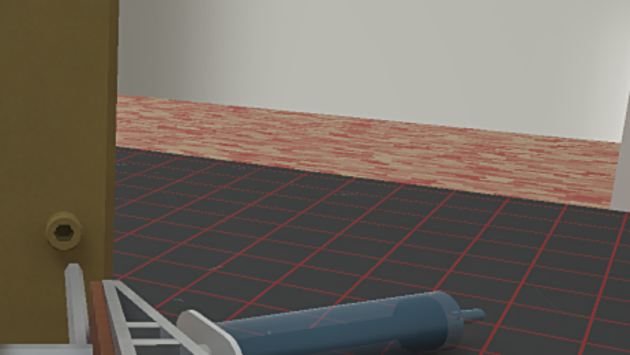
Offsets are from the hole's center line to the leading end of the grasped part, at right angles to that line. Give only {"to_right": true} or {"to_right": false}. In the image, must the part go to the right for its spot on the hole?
{"to_right": false}
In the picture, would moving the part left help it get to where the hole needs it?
Yes
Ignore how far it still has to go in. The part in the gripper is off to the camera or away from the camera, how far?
Away from the camera, 5.3 mm.
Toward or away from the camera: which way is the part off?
Away from the camera
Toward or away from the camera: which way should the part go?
Toward the camera
